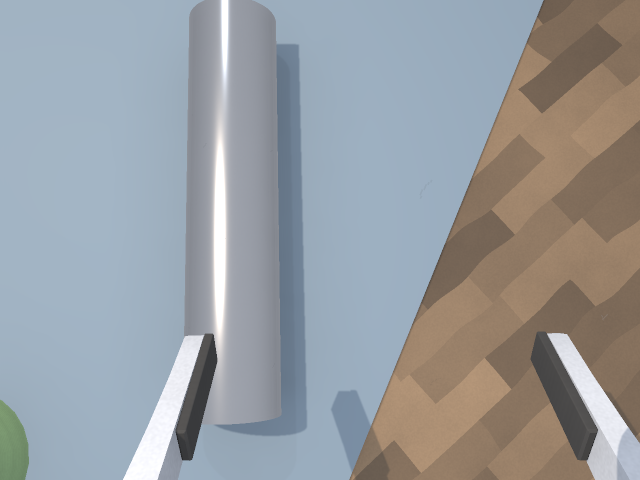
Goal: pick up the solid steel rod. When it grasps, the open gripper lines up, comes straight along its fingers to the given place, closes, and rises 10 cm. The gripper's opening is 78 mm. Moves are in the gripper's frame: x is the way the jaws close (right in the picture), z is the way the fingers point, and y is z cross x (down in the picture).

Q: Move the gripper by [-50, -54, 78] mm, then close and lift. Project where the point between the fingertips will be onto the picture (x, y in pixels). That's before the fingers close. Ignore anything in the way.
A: [206, 54]

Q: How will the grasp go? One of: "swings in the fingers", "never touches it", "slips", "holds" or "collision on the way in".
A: never touches it
